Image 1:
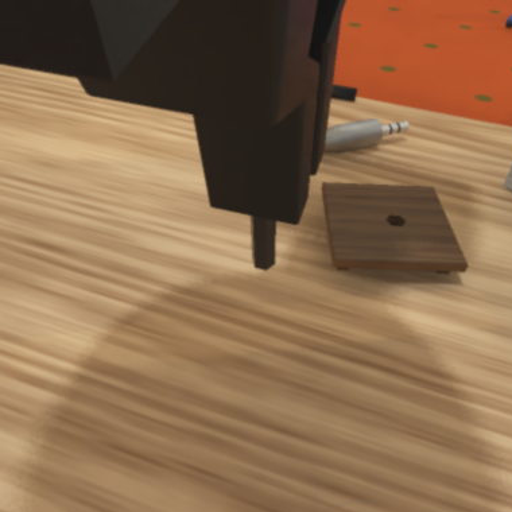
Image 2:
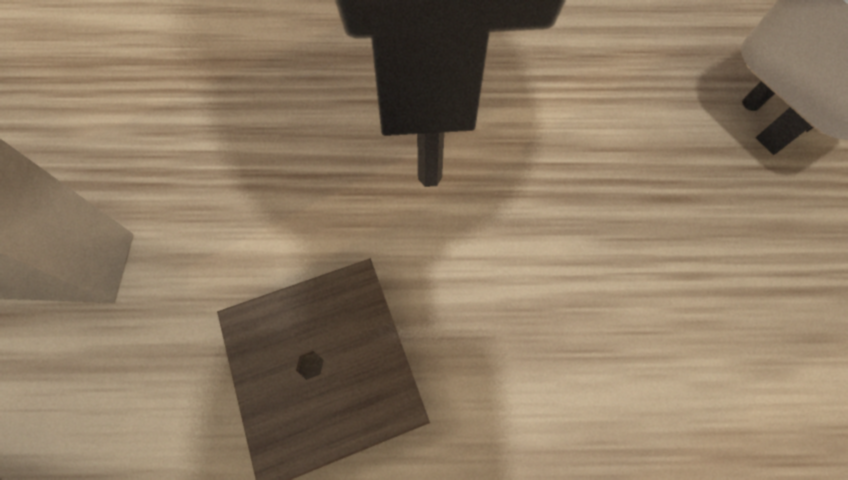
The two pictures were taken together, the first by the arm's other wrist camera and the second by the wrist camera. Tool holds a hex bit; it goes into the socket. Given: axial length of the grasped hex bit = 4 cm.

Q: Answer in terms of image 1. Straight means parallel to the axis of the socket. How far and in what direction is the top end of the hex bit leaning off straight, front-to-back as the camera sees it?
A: 11° toward the camera
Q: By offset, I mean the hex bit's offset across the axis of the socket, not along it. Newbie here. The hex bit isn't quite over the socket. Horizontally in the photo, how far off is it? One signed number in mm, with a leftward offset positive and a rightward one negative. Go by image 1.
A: +29.2 mm
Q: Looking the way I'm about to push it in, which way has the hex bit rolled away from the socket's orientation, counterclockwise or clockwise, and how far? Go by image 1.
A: Clockwise, 16°.
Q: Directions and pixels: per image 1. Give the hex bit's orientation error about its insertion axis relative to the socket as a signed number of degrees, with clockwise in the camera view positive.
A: 16°
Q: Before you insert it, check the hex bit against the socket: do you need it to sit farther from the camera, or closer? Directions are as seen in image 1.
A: Farther
